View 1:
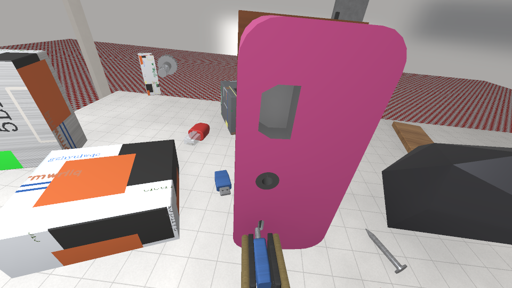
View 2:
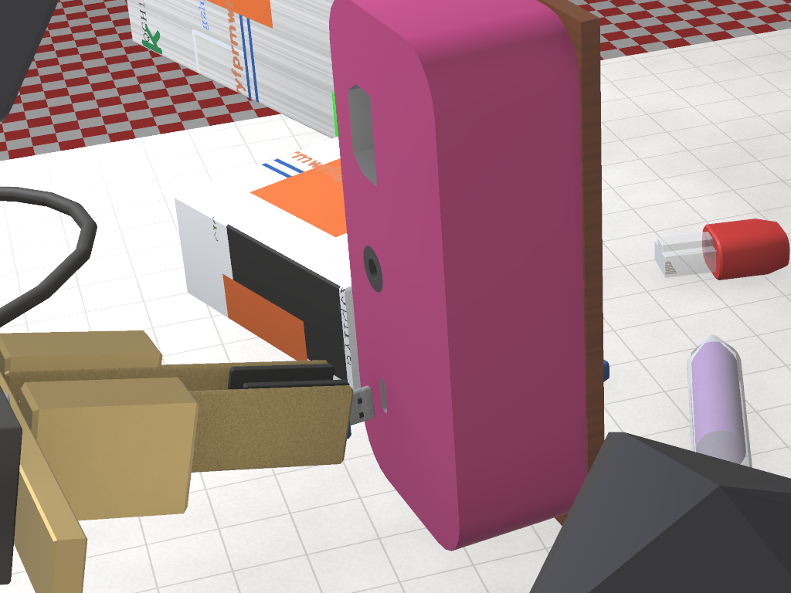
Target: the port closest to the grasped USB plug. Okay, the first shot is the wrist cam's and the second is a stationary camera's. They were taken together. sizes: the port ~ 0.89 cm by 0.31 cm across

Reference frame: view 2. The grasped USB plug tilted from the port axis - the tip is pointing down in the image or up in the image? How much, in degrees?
2° up

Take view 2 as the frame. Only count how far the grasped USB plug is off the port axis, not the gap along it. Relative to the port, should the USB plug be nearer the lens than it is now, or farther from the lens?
Nearer

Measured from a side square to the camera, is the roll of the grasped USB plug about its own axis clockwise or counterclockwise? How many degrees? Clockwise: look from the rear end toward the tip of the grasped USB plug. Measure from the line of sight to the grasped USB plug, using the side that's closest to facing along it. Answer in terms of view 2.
30° clockwise

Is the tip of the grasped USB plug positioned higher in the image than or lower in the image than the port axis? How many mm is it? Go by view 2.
0.6 mm lower

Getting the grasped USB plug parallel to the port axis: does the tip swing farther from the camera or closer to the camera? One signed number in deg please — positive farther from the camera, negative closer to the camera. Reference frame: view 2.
-3

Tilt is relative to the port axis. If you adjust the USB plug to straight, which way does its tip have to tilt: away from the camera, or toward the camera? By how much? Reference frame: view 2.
Toward the camera, 3 degrees
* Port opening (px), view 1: (260, 225)
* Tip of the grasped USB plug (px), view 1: (257, 231)
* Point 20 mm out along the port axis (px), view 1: (264, 265)
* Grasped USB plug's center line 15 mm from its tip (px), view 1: (261, 261)
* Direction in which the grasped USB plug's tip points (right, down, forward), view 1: [-0.11, -0.55, 0.82]
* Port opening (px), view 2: (383, 395)
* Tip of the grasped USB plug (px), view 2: (371, 401)
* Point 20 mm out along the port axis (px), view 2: (301, 419)
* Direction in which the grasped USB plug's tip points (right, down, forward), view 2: [0.89, -0.27, 0.37]
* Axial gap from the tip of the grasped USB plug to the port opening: 2.3 mm
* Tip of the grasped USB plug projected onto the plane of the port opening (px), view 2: (380, 398)
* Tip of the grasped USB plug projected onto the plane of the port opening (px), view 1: (256, 227)

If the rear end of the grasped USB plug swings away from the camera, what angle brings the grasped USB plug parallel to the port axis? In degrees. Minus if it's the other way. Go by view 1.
0
